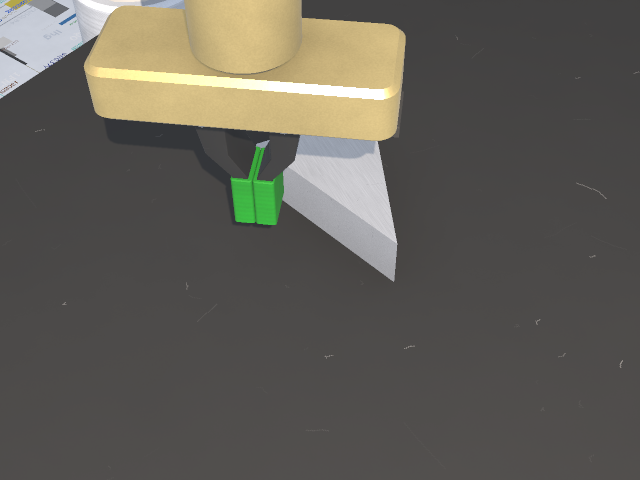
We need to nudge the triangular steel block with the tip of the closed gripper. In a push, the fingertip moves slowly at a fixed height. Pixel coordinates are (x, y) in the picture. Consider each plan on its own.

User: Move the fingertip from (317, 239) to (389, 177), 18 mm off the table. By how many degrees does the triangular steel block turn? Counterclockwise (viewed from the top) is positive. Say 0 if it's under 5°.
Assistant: 58

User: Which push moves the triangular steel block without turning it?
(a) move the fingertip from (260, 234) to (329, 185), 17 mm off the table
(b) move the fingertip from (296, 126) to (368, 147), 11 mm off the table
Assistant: (a)

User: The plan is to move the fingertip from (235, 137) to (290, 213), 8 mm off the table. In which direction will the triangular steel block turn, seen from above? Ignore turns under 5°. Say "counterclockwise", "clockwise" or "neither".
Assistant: counterclockwise

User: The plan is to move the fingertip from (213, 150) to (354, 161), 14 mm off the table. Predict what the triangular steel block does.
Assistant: It slides, and turns clockwise by about 20° (seen from above).

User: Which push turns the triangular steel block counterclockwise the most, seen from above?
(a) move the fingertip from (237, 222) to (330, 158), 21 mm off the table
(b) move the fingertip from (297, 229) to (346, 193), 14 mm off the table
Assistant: (b)

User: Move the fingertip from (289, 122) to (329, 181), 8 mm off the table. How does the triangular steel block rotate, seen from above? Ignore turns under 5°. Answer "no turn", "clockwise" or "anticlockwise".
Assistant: no turn

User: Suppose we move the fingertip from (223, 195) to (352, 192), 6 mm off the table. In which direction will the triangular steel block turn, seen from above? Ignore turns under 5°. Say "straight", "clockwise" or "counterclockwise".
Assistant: clockwise

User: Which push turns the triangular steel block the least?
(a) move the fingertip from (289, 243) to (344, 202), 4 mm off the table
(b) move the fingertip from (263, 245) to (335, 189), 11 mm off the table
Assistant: (b)

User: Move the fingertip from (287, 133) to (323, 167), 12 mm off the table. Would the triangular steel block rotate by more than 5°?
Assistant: No

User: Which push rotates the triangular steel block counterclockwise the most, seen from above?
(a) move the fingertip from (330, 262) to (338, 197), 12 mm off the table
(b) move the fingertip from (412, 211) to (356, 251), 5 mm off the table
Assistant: (a)
